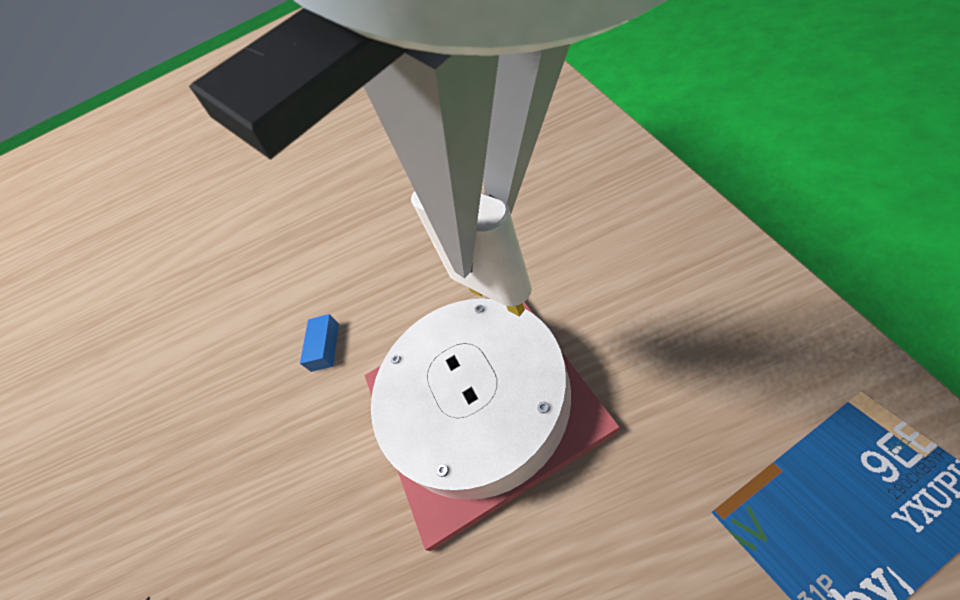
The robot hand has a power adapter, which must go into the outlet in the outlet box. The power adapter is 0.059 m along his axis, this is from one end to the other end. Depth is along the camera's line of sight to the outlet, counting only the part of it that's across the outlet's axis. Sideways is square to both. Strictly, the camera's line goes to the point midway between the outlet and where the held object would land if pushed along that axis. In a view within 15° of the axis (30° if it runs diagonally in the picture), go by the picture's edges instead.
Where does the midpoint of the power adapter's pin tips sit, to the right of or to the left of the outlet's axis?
Right
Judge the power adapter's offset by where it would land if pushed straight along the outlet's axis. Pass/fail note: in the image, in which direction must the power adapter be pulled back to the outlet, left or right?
Left
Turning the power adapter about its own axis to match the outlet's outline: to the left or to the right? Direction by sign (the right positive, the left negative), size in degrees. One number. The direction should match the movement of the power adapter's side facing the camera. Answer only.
-24
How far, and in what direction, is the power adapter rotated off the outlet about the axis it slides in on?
24 degrees counterclockwise
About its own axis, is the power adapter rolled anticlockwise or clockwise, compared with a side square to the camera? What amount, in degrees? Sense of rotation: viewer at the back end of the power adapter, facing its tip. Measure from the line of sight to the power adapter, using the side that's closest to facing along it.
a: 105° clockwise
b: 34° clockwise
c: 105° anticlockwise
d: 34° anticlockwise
d
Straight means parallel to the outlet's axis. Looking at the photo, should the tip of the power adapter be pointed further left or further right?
It should be pointed further right.
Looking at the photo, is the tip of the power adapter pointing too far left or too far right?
It's pointing too far left.
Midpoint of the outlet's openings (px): (461, 378)
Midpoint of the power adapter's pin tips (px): (497, 301)
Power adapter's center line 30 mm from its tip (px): (479, 257)
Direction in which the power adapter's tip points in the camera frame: [0.26, 0.58, 0.77]
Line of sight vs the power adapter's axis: 38°
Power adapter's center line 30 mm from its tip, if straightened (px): (477, 258)
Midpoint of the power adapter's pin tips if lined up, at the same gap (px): (431, 339)
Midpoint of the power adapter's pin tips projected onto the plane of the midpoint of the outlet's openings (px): (517, 345)
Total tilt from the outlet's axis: 2°
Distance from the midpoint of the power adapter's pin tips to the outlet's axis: 34 mm
